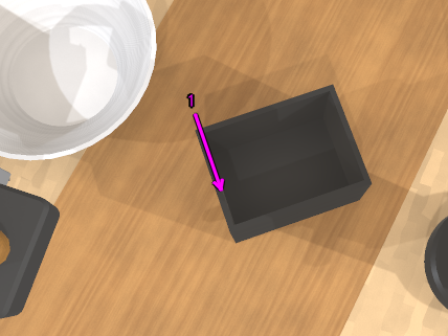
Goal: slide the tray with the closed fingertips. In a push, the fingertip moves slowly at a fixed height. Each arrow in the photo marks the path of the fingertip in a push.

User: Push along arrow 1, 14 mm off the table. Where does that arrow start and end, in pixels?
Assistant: From [195, 114] to [220, 189]

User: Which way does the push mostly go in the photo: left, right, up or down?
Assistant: down

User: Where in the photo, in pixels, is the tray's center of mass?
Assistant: [282, 169]

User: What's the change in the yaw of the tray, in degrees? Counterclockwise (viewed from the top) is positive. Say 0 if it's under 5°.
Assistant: 30
